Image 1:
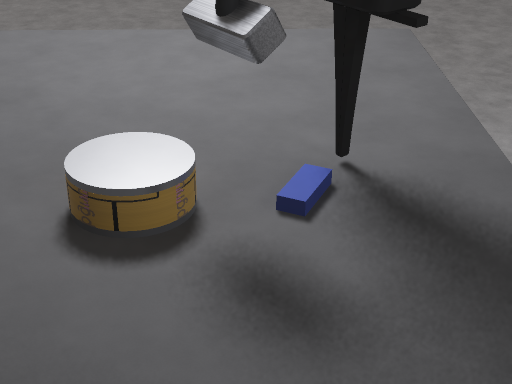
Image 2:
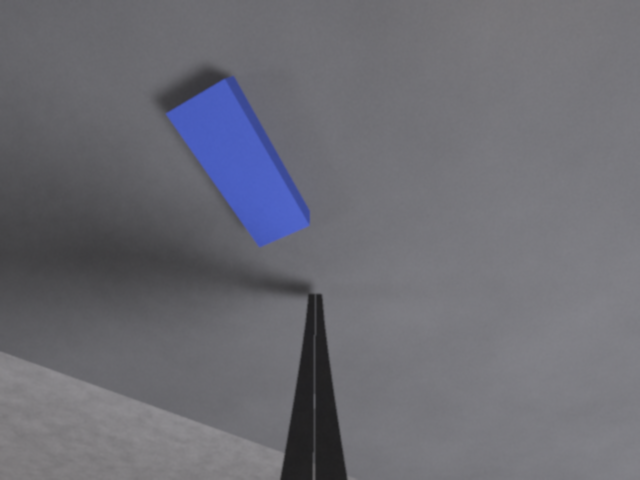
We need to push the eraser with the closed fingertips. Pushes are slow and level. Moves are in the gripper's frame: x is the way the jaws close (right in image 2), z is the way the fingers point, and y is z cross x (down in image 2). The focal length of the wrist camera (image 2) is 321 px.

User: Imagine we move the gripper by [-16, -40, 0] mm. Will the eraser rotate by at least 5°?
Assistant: No
